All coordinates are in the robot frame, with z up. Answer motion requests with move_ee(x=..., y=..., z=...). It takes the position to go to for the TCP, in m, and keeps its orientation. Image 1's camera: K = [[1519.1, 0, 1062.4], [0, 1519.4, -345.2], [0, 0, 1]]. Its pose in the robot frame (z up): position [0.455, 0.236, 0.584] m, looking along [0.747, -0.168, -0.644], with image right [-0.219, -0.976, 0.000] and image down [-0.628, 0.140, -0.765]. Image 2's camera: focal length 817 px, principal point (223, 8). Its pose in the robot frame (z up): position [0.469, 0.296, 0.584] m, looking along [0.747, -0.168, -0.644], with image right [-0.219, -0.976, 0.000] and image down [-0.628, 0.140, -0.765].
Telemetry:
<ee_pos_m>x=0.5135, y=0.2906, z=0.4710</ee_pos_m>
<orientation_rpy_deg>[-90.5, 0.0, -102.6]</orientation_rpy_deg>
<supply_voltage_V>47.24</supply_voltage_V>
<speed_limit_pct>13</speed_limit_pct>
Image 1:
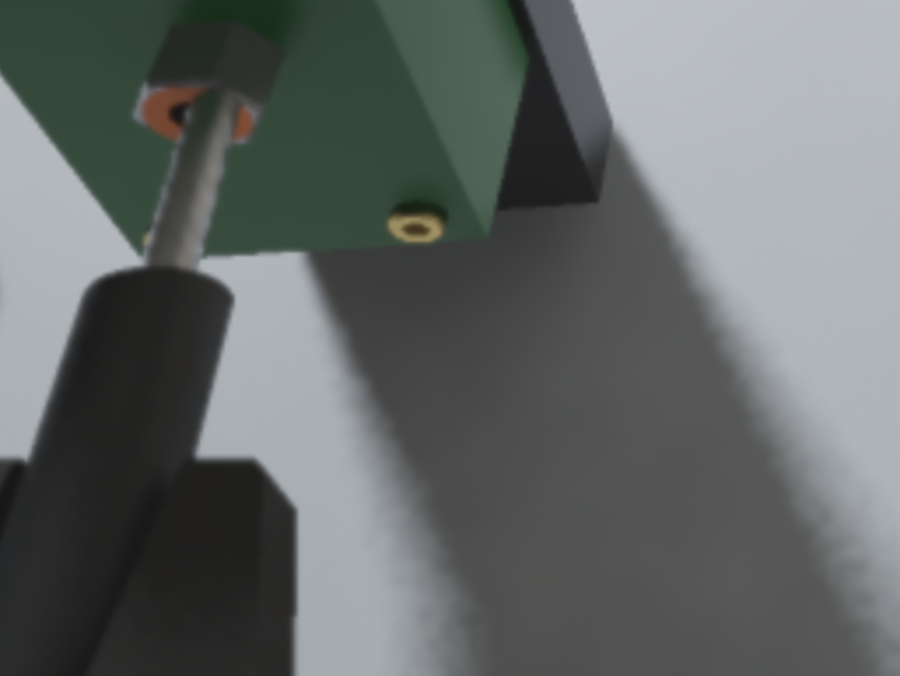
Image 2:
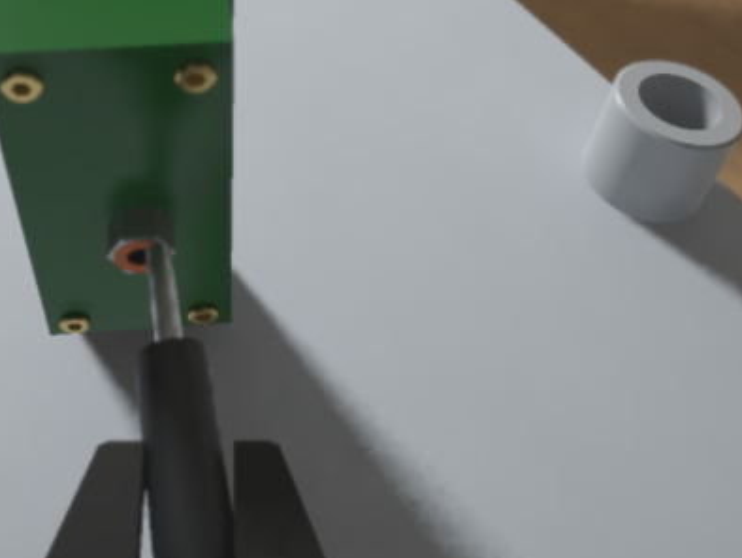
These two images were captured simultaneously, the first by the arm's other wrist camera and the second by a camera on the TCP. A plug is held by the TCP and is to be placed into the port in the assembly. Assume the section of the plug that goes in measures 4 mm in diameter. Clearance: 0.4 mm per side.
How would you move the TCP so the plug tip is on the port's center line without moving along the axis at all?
move_ee(x=0.5139, y=0.2933, z=0.4682)
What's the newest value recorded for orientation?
[-90.5, 0.0, -102.6]
